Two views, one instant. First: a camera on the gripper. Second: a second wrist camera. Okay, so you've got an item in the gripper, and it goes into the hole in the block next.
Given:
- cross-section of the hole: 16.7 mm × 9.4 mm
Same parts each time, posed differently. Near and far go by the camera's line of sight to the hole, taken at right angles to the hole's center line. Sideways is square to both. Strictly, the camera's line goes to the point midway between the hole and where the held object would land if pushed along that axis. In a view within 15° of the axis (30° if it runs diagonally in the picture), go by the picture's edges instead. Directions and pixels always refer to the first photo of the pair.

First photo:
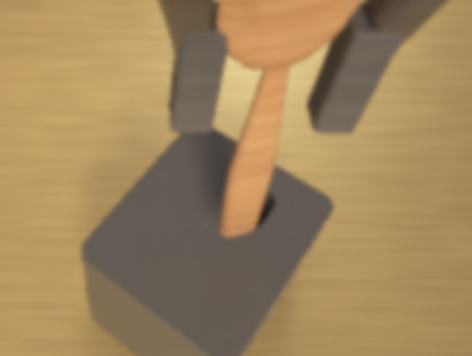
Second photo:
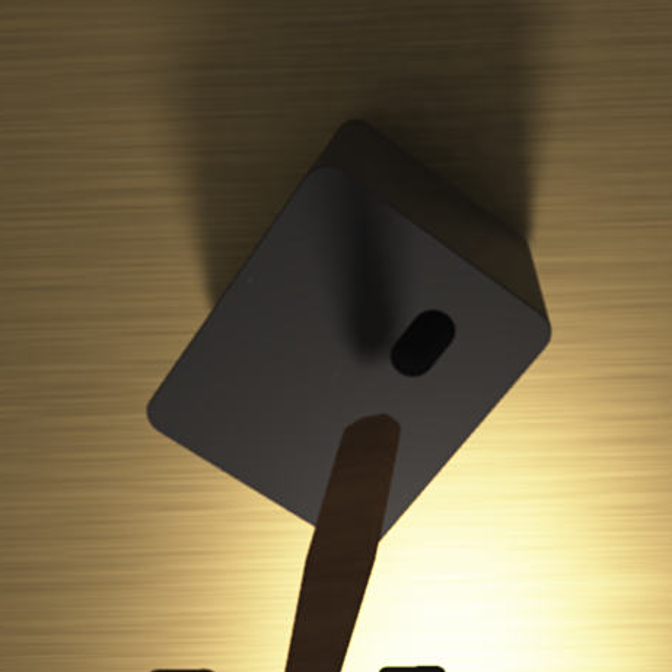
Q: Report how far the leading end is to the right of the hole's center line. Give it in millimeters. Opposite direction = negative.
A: -4

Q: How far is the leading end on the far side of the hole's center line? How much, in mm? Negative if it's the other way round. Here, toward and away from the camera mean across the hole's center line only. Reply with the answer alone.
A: -16

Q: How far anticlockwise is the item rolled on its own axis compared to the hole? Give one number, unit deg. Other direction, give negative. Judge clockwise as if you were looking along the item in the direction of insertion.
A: -39.8

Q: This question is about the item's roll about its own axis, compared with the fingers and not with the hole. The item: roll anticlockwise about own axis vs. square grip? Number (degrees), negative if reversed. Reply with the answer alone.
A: 12.4

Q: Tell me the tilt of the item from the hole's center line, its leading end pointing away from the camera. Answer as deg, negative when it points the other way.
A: 4.8

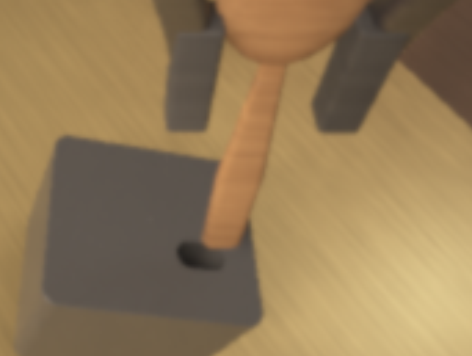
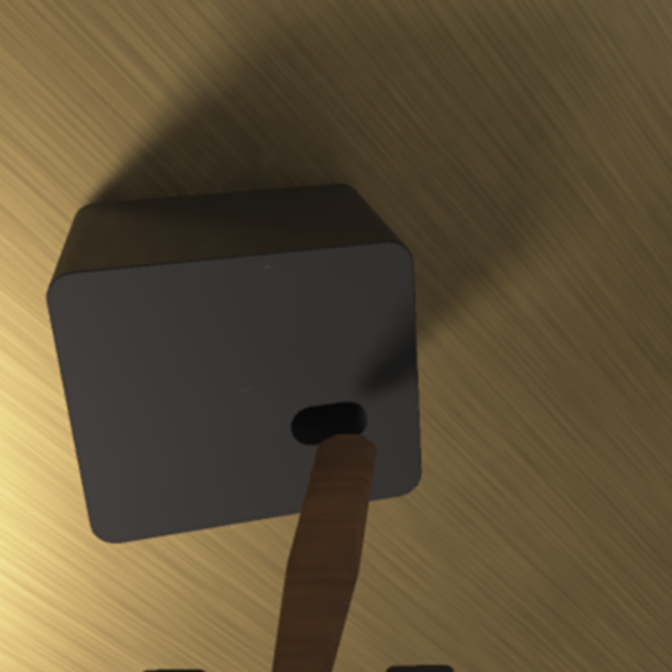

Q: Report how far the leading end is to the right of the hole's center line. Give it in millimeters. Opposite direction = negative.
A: 2

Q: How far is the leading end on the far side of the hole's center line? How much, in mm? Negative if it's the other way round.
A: 2

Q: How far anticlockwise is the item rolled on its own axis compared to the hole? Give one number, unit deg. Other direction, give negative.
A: 0.0

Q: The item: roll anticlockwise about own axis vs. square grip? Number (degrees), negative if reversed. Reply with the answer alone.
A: 0.0

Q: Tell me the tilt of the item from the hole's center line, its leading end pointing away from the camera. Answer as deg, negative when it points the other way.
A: 11.3

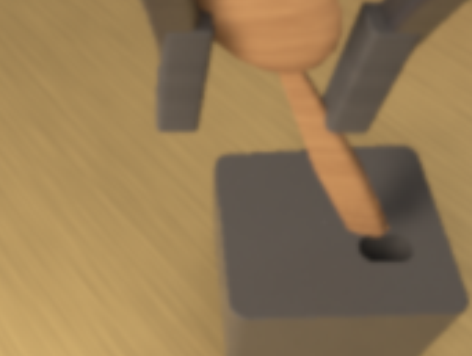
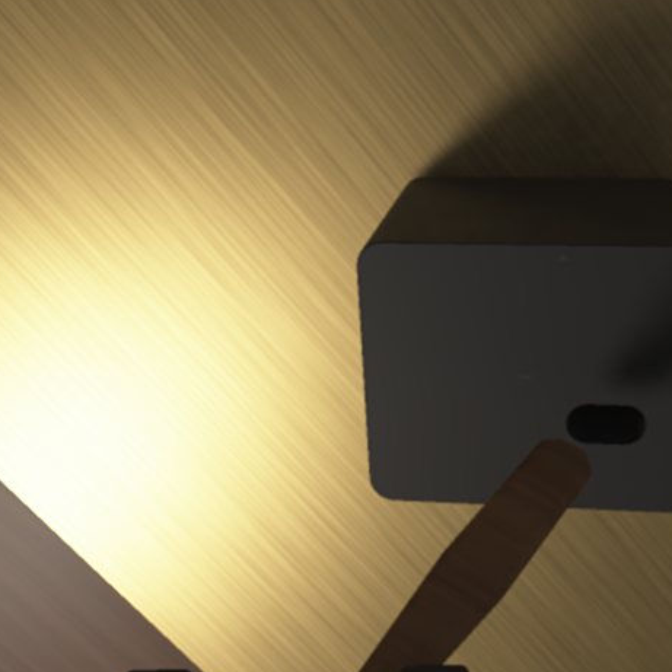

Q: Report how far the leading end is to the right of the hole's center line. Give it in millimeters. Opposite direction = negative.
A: -6

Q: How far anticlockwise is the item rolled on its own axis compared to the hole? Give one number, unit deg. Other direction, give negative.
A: -19.6

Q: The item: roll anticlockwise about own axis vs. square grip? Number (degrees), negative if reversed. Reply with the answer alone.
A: -19.3

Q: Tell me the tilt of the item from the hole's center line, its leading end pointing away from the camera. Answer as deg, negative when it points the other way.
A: 13.6

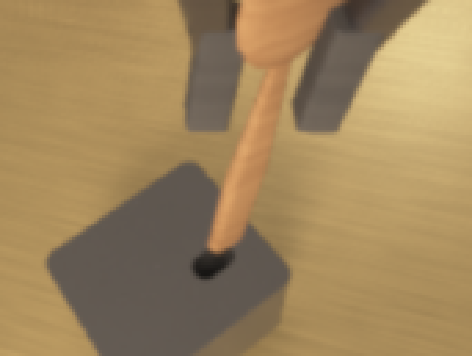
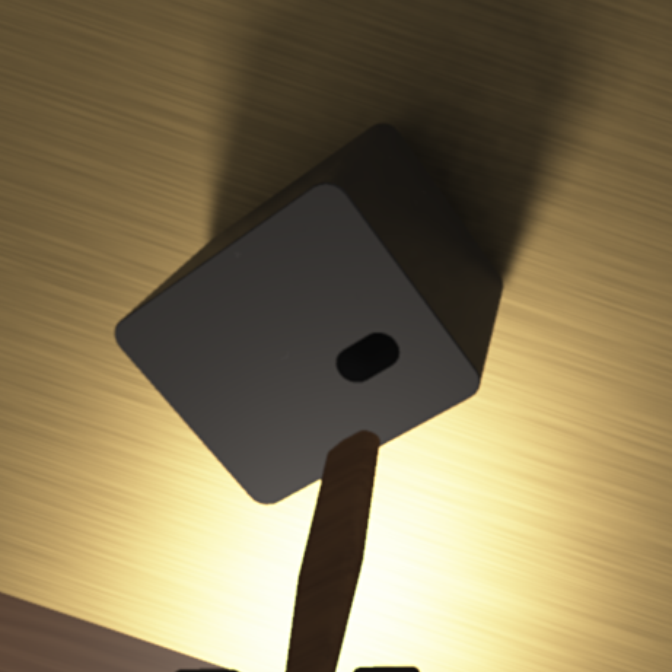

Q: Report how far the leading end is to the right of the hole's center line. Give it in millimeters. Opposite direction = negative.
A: 4

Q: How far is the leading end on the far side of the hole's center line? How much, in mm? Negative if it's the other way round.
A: -5

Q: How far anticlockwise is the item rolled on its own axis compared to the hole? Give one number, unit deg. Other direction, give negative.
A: -4.8

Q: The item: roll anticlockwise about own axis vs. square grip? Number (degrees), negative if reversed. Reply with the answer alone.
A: 29.0

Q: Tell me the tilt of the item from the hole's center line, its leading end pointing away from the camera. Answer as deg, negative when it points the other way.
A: -3.5

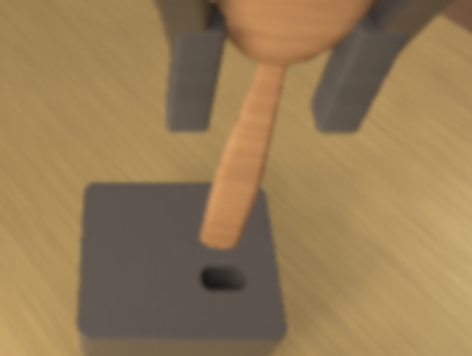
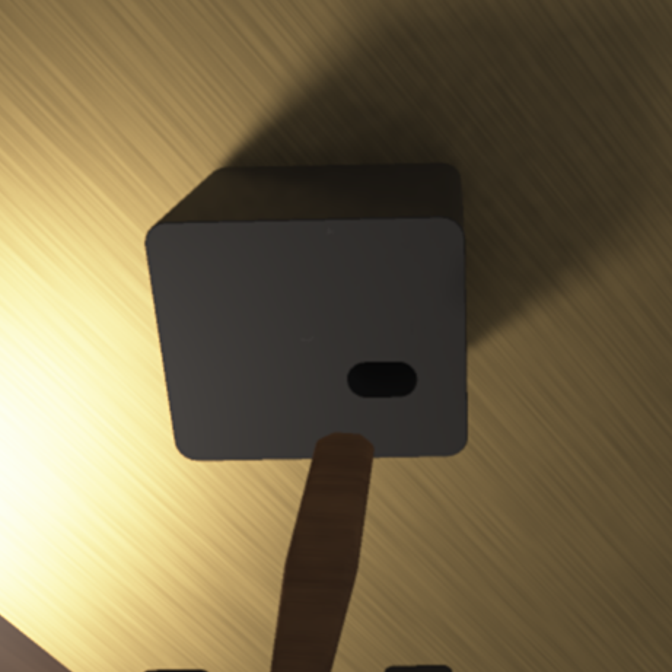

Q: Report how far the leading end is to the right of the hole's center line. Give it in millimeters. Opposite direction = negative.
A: -5

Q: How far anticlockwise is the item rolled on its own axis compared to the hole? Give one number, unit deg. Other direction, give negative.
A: -5.5

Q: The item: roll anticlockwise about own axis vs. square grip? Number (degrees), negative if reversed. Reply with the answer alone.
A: -5.5

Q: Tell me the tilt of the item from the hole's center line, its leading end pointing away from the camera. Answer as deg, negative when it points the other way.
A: 0.2

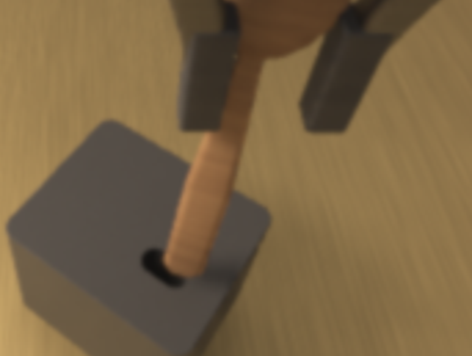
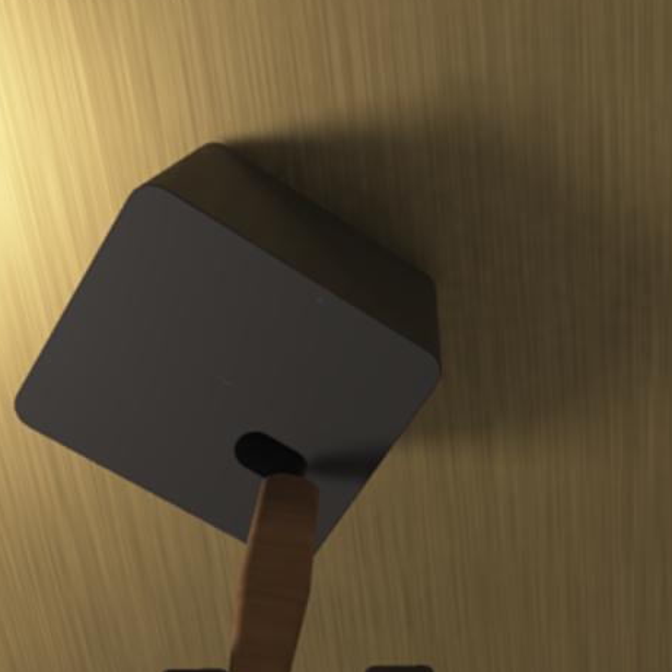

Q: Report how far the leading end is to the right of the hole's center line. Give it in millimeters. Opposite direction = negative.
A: 5

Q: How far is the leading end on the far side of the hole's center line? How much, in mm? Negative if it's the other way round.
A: -2

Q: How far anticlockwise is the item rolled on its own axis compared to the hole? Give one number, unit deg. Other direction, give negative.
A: 19.4

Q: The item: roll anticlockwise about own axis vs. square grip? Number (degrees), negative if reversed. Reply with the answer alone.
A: -15.5

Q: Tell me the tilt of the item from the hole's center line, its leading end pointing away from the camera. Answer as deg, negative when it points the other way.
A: -5.8
